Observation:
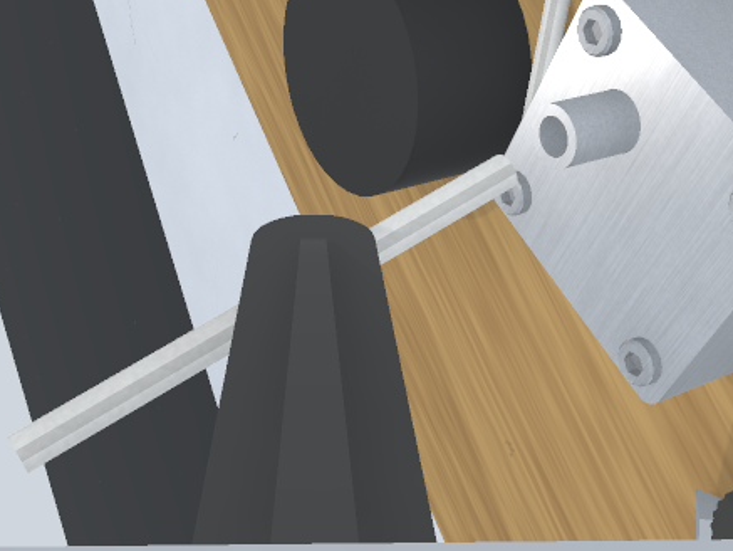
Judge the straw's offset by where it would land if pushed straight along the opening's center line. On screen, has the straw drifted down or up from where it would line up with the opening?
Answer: Down
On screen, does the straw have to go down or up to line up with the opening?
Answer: Up
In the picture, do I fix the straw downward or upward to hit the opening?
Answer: Fix it upward in the picture.
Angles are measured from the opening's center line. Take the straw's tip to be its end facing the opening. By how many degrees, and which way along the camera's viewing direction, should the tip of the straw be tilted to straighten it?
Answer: 10° away from the camera
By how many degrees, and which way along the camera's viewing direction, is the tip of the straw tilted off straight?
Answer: 10° toward the camera
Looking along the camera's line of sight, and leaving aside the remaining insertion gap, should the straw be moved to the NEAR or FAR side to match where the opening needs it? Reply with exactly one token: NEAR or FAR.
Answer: NEAR
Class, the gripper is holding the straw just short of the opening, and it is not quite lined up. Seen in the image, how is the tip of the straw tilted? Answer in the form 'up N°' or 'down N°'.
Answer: up 15°
